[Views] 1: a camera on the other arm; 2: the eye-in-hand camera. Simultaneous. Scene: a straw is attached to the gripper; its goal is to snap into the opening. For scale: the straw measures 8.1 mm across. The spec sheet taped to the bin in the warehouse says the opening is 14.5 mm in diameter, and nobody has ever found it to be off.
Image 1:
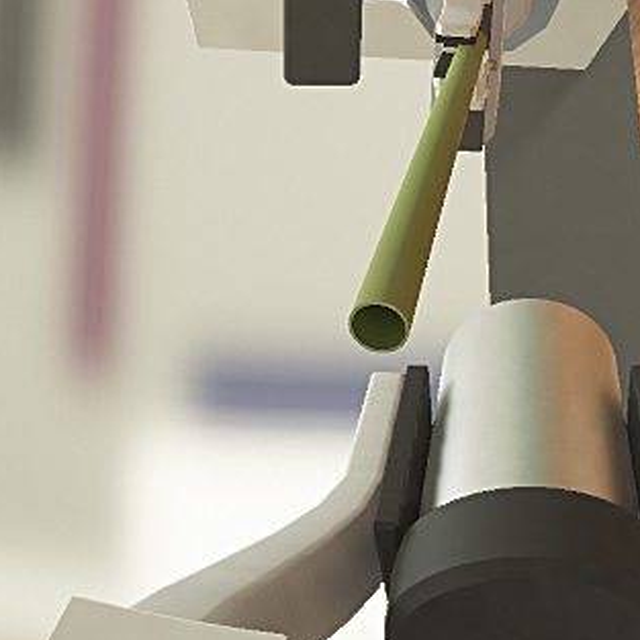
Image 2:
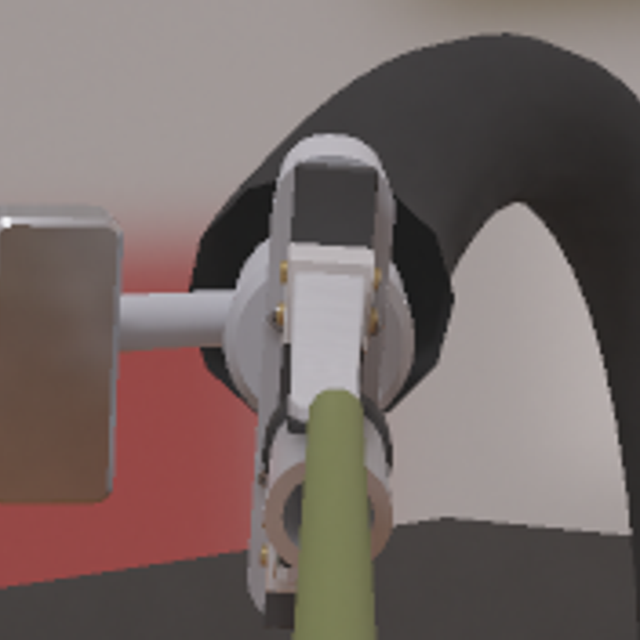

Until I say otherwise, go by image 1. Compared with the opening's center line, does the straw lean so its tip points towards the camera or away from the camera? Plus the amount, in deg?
Away, 1°
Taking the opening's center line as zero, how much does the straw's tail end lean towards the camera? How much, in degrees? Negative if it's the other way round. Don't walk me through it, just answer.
1
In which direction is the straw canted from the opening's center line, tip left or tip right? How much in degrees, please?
Left, 1°
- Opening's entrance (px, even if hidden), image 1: x=529, y=371
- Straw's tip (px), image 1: x=378, y=327
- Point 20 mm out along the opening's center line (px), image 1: x=529, y=288
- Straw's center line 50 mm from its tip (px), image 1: x=427, y=178
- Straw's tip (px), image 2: x=335, y=414
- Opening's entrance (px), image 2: x=328, y=517
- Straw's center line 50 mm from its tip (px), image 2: x=335, y=535
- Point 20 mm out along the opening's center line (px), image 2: x=328, y=563
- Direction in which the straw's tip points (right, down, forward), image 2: [0.01, -0.27, 0.96]
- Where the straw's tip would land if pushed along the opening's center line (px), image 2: x=335, y=399
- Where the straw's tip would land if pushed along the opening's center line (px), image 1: x=367, y=364
